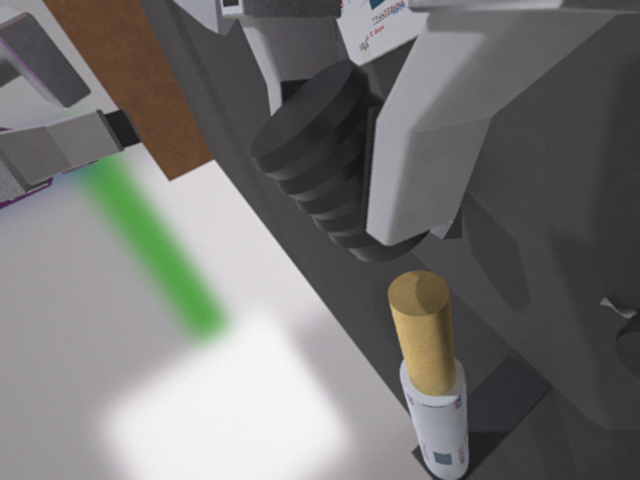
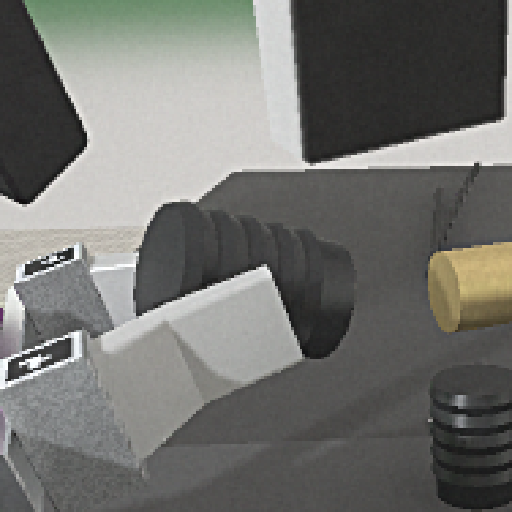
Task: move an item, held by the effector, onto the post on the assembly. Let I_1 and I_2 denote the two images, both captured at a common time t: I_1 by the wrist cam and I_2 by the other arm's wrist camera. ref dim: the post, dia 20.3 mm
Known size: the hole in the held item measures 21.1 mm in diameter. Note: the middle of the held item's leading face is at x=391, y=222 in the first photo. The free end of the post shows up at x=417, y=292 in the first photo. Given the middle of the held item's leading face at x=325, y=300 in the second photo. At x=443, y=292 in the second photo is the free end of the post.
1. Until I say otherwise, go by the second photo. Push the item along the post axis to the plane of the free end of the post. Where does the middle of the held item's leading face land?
x=447, y=282

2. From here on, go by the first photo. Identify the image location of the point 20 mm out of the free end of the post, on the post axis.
x=410, y=248

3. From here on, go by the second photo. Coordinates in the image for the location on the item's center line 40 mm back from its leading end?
x=159, y=269

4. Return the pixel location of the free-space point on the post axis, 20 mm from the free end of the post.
x=367, y=304

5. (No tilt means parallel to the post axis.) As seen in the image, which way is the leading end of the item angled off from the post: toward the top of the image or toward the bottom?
bottom

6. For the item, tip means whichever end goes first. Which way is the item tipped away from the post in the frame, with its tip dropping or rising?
dropping

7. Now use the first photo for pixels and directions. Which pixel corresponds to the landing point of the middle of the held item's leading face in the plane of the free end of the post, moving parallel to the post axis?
x=405, y=293

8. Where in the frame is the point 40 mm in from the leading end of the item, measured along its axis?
x=298, y=108

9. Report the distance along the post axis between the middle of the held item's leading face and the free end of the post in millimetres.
31.2 mm

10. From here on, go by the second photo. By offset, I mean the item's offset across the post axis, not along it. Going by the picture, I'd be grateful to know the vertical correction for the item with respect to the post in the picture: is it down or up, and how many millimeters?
Down, 2.3 mm

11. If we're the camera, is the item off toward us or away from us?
toward us

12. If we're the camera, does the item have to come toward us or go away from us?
away from us

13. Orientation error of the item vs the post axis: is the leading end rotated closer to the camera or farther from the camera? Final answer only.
farther

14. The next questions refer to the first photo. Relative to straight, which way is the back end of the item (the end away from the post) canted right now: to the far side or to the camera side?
Camera side

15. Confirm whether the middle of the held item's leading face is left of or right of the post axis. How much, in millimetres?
left, 4.0 mm

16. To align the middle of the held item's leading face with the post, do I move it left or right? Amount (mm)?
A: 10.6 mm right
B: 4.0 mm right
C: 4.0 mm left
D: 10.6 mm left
B
